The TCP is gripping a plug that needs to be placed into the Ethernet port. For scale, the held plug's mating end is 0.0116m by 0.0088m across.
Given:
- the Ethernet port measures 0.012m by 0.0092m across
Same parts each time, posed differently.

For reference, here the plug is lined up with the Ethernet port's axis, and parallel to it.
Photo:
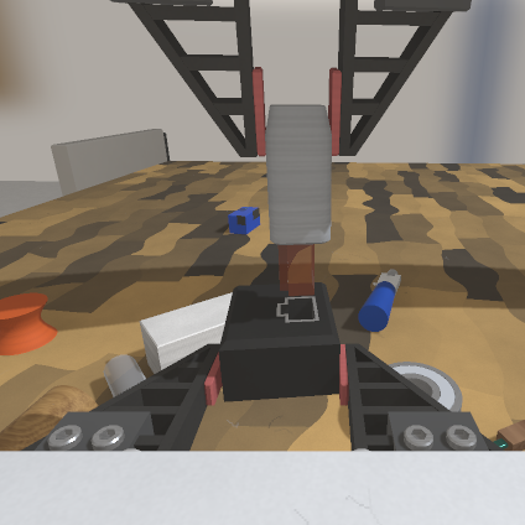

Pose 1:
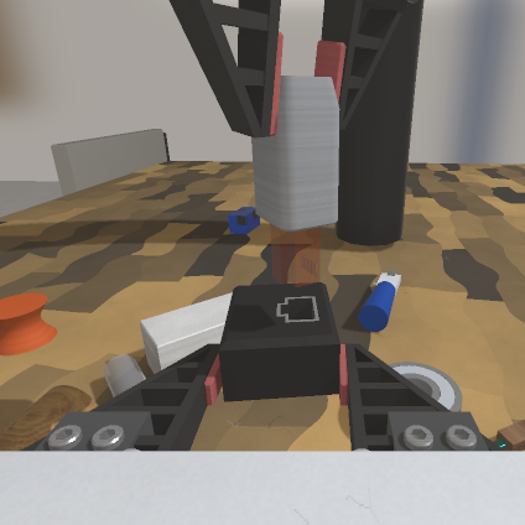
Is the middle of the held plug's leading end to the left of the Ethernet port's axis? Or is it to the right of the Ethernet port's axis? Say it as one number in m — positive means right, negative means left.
-0.0009
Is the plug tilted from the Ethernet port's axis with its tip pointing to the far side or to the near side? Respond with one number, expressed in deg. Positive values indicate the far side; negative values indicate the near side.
0
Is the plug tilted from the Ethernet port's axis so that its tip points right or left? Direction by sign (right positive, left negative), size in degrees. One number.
0
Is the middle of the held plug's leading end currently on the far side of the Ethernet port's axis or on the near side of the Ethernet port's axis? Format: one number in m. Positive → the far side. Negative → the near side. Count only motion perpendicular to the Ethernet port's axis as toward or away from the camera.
-0.0056
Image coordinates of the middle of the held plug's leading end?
(297, 276)
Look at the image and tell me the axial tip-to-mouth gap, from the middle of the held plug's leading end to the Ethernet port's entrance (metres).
0.0122 m

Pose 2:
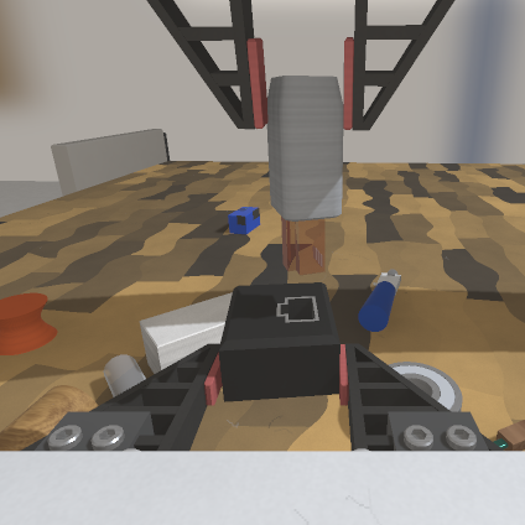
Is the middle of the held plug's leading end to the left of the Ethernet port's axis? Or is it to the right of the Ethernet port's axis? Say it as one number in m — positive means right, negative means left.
0.0014
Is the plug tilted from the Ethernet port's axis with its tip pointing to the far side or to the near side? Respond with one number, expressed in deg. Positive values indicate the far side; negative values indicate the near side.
0
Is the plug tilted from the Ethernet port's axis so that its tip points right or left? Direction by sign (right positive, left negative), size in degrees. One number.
0
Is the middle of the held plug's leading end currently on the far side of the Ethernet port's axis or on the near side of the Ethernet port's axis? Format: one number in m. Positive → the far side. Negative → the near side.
0.0005
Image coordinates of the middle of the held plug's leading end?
(305, 265)
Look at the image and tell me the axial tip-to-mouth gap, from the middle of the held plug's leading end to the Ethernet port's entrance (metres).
0.0126 m

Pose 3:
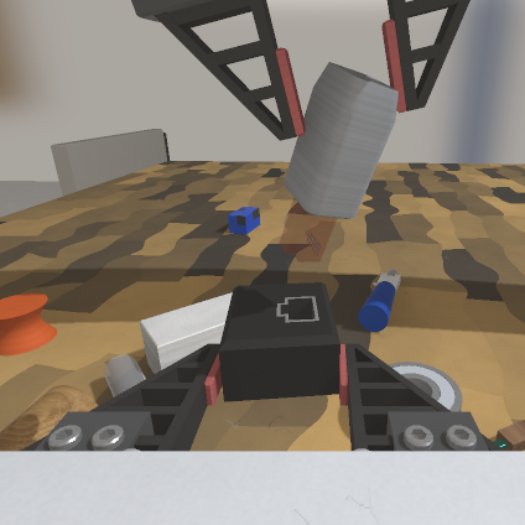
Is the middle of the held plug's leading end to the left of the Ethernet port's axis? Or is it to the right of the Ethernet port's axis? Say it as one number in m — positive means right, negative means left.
0.0001
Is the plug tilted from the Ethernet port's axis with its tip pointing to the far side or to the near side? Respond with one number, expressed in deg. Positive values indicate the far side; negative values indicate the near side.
9
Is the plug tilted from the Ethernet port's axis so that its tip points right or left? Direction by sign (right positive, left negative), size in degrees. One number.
-18
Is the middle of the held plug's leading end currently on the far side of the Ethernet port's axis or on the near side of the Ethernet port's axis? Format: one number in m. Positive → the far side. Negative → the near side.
0.0042
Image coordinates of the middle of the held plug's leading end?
(300, 249)
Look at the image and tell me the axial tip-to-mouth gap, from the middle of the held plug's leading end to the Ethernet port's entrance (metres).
0.0156 m

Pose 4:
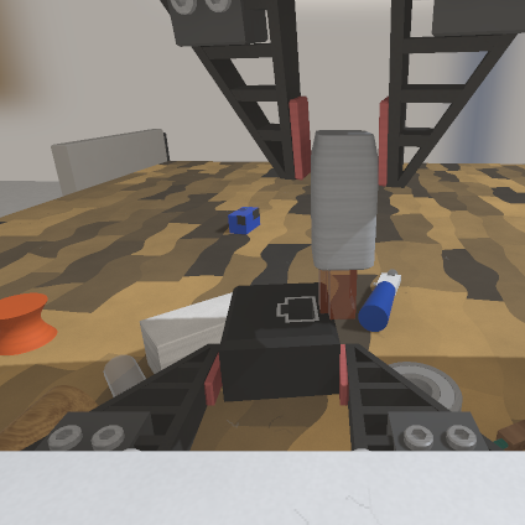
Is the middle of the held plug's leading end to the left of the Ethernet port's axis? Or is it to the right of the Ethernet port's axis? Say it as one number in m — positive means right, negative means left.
0.0106
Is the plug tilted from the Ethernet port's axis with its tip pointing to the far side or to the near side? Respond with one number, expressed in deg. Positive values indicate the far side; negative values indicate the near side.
0
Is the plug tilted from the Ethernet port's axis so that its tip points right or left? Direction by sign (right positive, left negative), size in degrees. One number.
0
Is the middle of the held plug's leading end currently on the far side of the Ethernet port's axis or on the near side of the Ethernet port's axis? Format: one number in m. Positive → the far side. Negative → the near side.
-0.0019
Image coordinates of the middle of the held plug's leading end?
(339, 308)
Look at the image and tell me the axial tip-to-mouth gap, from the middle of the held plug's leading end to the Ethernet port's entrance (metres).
0.0010 m

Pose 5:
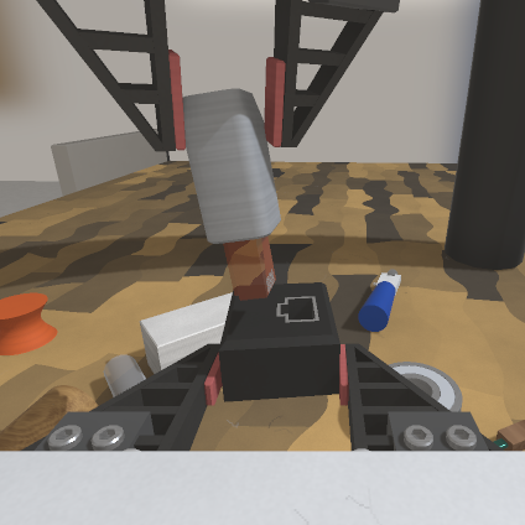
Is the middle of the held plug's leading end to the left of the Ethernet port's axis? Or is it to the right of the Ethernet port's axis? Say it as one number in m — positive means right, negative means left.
-0.0107
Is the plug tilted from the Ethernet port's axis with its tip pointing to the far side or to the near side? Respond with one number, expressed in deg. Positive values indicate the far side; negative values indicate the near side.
-6
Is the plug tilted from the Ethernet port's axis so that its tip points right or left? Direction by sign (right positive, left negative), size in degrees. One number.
8
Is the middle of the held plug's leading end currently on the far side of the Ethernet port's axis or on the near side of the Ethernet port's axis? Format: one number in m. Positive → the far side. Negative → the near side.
-0.0063
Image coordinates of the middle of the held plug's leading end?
(259, 290)
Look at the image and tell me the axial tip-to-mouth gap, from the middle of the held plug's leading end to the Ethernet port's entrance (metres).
0.0093 m

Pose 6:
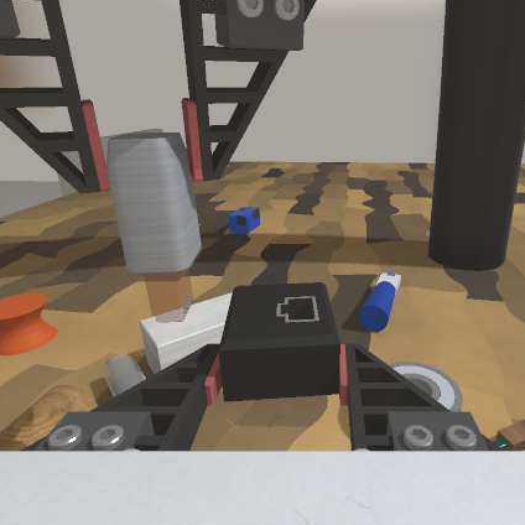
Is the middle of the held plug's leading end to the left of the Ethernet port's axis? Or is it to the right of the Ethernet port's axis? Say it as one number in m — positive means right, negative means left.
-0.0330
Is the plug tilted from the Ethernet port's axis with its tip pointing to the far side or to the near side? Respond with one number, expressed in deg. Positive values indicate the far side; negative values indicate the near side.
0
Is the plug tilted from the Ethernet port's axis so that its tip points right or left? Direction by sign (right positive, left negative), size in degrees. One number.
1
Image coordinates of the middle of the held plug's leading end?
(176, 311)
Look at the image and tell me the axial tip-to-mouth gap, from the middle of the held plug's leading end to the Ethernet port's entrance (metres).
0.0002 m

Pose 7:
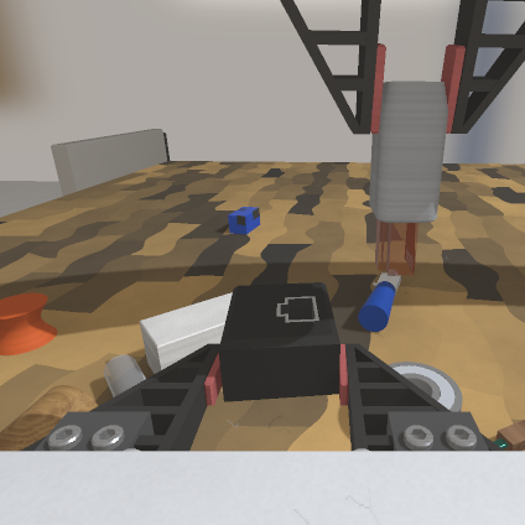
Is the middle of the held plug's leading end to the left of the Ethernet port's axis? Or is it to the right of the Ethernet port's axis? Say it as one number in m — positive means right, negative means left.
0.0255
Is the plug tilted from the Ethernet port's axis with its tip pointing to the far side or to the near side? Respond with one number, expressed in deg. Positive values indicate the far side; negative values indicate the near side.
0
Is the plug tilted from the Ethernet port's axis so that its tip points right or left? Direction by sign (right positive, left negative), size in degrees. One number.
0
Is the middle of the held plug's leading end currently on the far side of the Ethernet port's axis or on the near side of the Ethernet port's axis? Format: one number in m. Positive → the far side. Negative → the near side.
0.0035
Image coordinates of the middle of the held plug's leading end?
(396, 267)
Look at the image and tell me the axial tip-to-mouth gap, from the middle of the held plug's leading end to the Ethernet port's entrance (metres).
0.0117 m
